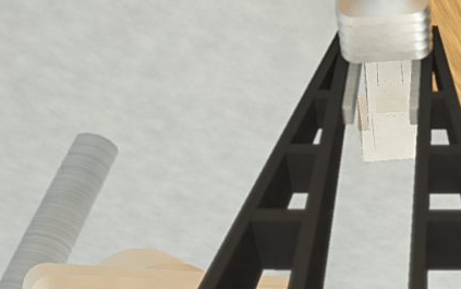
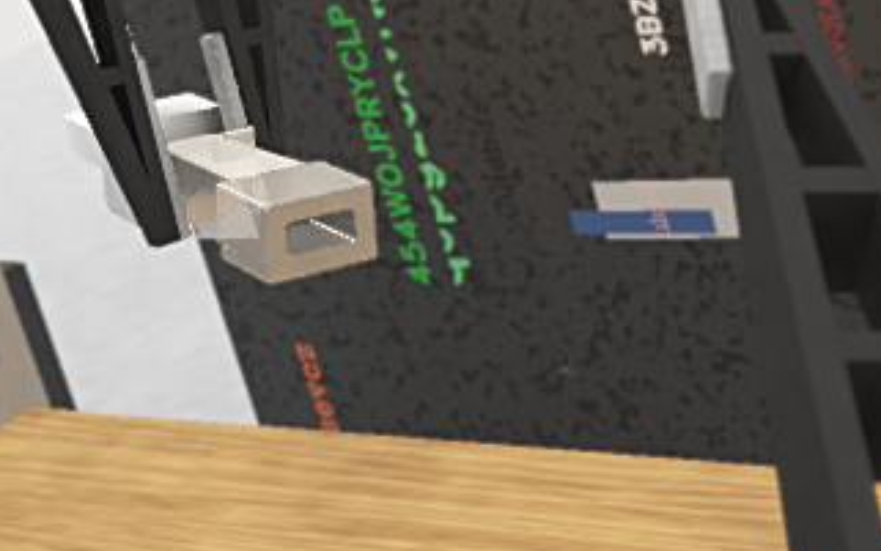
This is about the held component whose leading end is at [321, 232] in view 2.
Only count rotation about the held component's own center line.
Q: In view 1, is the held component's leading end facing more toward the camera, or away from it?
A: away
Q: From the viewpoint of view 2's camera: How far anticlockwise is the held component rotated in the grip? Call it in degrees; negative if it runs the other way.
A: -6
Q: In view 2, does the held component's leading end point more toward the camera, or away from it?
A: toward
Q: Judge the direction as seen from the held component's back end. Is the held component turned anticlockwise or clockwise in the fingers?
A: anticlockwise
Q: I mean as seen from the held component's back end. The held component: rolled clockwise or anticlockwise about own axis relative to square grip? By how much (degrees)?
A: 6 degrees anticlockwise
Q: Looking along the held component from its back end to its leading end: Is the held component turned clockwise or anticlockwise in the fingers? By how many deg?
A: 6 degrees anticlockwise
